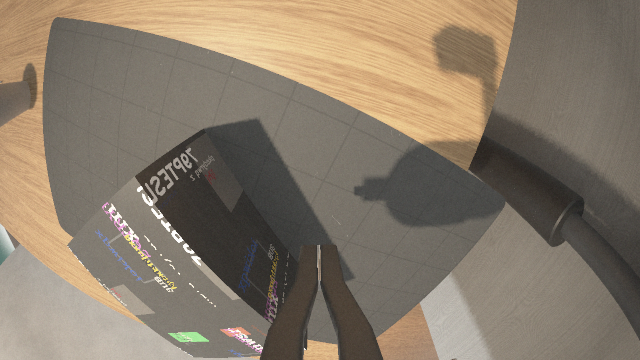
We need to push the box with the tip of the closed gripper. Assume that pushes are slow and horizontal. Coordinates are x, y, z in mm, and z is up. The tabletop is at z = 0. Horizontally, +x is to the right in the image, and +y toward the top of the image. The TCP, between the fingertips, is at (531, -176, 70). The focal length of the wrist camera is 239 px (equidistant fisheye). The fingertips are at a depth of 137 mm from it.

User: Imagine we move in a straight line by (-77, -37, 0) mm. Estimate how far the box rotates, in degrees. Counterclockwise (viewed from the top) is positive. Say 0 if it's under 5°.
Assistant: 0

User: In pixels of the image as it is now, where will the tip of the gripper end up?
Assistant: (213, 282)

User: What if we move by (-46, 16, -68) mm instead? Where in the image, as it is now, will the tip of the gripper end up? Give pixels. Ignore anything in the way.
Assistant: (261, 176)

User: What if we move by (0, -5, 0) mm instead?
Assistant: (318, 256)

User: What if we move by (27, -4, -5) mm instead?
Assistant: (362, 247)

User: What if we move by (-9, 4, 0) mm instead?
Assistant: (304, 245)
